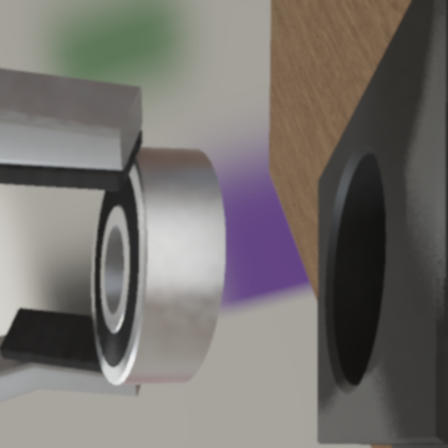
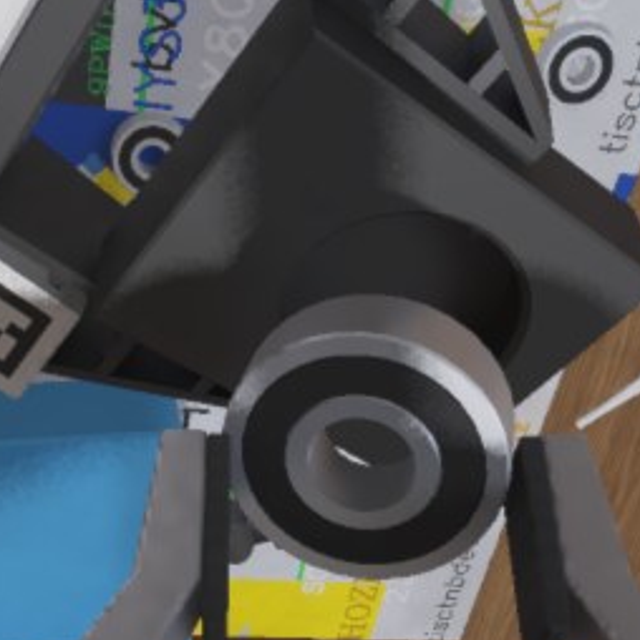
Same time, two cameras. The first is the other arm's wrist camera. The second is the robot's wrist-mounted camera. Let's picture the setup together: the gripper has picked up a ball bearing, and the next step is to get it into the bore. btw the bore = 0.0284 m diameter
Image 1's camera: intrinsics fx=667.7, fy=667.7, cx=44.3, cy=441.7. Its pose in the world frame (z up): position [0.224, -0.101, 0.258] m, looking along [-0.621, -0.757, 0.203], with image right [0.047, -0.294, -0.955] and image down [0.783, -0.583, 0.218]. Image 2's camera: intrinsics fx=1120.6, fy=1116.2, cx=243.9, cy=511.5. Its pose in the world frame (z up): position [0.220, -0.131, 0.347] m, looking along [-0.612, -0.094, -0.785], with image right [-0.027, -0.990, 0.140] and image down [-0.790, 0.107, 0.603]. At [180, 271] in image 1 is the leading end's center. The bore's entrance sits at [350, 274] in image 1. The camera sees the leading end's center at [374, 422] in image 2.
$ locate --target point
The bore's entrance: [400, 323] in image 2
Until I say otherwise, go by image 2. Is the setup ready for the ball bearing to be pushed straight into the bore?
Not yet. Swing the ball bearing's rear end 11° to the right and 15° further from the camera, pivoting on its leading end. Move the ball bearing 4.2 mm to the right and 4.9 mm further from the camera. Then push it straight in.
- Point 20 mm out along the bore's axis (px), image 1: [189, 281]
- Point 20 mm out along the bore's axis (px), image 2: [418, 442]
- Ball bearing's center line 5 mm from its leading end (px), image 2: [366, 447]
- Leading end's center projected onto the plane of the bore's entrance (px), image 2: [359, 296]
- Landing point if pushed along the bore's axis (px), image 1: [363, 262]
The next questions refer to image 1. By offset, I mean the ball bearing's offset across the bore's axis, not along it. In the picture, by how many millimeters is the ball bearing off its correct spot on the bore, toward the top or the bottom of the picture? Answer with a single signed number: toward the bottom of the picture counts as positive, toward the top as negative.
-1.3 mm
